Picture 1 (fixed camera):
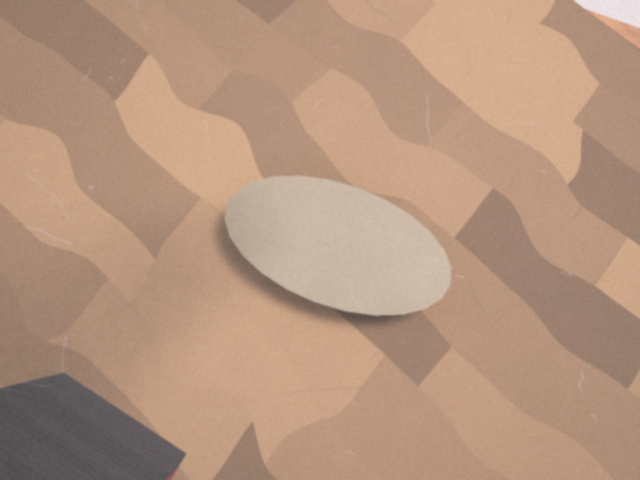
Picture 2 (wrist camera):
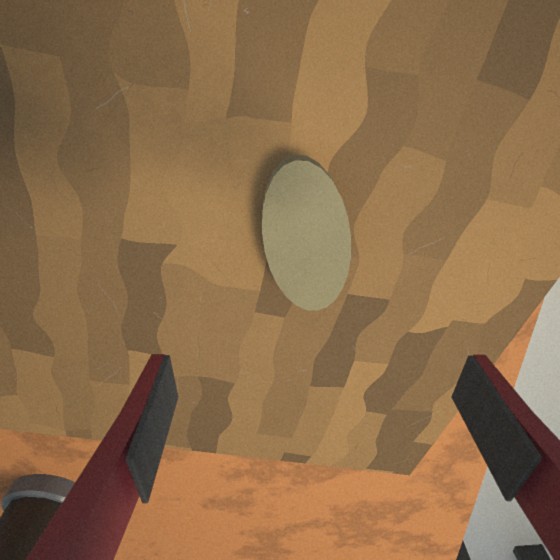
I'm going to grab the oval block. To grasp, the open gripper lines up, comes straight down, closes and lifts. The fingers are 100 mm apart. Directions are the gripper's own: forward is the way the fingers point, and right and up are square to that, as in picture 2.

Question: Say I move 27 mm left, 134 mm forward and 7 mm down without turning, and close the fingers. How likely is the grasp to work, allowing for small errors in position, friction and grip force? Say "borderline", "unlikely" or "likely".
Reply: unlikely

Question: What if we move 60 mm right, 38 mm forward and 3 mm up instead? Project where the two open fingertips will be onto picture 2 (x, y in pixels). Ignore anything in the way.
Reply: (332, 304) and (557, 305)

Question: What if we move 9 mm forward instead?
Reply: (180, 357) and (448, 358)
